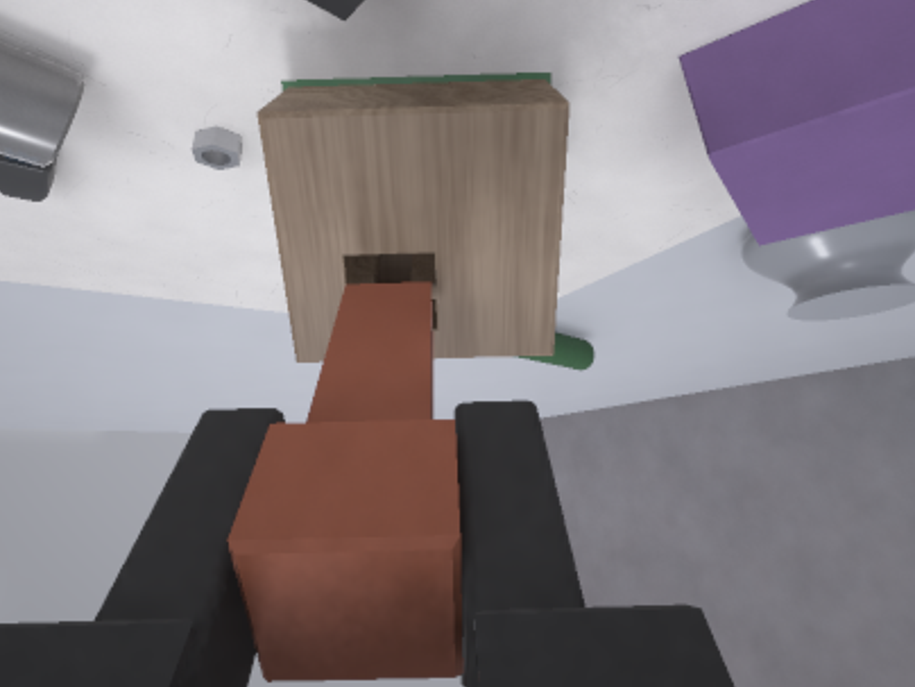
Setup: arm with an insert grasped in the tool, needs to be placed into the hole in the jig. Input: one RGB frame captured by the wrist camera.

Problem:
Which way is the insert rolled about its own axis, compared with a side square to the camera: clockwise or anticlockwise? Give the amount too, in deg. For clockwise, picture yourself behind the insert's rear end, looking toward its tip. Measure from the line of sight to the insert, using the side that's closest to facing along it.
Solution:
Anticlockwise, 10°
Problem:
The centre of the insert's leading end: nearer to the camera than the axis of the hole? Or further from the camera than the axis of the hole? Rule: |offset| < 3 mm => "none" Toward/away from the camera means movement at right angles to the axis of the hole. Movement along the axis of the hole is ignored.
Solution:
none
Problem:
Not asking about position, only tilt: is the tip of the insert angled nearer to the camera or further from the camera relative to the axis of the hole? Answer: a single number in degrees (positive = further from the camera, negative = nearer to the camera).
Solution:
0
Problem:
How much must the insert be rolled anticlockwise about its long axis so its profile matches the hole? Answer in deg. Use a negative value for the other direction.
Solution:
0
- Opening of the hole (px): x=391, y=294
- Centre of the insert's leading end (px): x=391, y=319
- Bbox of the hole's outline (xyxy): [344, 253, 436, 332]
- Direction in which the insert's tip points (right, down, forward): [0.00, -0.39, 0.92]
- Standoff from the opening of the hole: 10.3 mm
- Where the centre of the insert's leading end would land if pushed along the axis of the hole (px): x=393, y=295
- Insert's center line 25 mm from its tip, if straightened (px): x=381, y=395
